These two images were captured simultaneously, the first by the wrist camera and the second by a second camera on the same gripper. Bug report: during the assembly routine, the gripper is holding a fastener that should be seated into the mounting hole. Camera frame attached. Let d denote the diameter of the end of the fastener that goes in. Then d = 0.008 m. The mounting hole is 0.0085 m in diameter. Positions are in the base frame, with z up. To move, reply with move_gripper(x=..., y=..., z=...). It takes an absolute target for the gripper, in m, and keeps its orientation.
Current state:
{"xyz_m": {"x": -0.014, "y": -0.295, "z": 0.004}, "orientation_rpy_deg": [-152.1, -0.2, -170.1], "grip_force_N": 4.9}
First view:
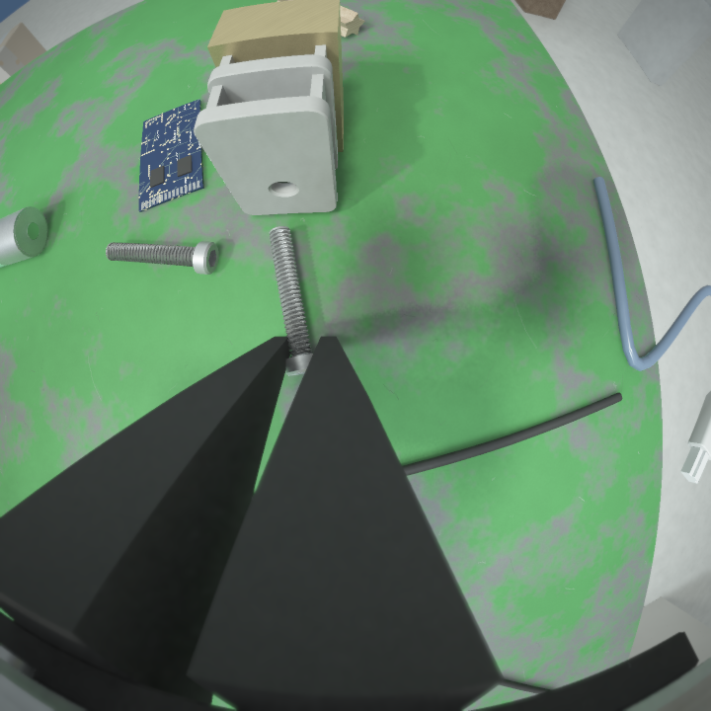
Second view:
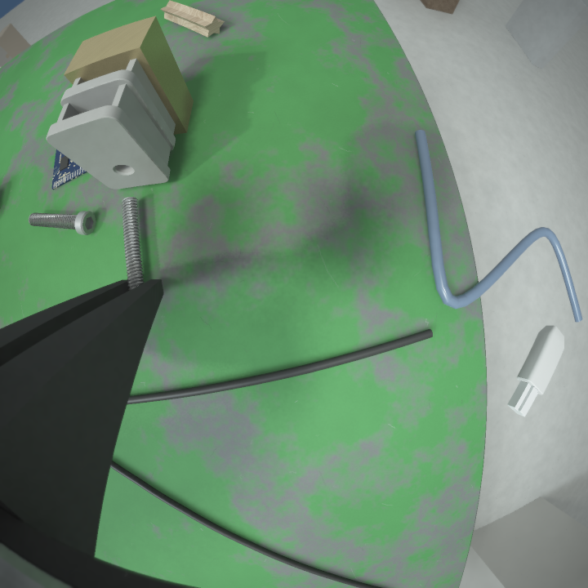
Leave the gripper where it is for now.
move_gripper(x=-0.014, y=-0.295, z=0.004)
